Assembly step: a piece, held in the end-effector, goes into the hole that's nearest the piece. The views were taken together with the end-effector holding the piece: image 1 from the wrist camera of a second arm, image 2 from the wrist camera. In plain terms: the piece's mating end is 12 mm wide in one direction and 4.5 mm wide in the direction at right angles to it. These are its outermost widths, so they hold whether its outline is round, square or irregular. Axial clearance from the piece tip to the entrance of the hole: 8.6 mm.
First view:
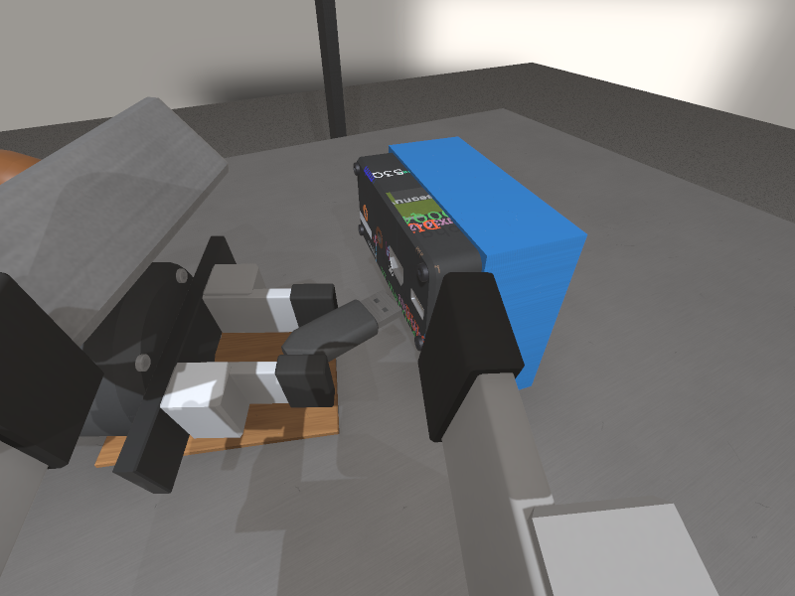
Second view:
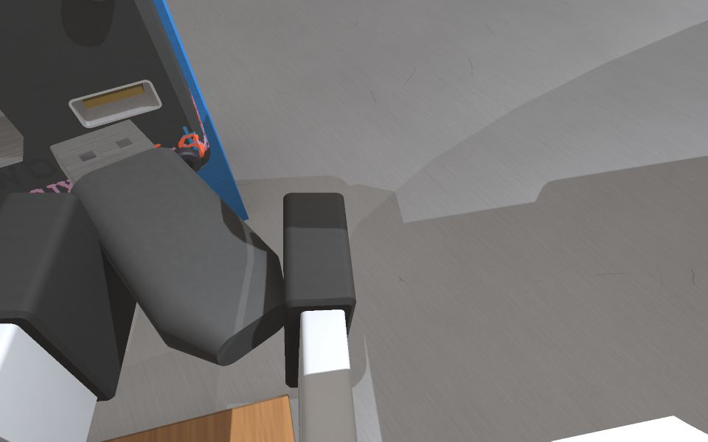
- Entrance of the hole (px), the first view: [417, 304]
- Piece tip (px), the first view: [392, 302]
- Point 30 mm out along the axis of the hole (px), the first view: [339, 322]
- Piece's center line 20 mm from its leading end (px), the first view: [348, 326]
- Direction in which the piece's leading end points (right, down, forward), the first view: [0.79, -0.42, 0.46]
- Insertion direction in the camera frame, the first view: [0.95, -0.21, 0.24]
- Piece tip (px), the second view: [96, 143]
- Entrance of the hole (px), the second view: [117, 104]
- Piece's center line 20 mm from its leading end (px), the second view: [155, 214]
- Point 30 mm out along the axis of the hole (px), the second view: [136, 232]
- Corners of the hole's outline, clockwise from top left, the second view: [69, 102], [148, 81], [160, 105], [86, 126]
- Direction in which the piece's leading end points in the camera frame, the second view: [-0.68, -0.57, 0.46]
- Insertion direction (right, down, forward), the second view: [-0.40, -0.72, 0.57]
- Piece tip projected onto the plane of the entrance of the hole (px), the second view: [93, 111]
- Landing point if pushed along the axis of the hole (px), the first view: [413, 297]

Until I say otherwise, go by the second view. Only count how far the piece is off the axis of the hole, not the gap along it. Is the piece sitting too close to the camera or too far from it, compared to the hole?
Too far

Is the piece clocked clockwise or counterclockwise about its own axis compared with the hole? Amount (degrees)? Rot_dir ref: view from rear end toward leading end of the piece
10° clockwise

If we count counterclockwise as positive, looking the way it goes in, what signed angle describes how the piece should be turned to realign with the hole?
10°

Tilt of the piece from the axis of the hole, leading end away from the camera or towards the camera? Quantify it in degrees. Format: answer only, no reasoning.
6° away

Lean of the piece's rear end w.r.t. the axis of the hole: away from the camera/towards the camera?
Towards

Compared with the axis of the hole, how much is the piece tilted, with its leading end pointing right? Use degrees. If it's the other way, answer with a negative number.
-18

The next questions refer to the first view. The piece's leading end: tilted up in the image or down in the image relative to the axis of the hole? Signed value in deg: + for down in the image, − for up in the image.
-14
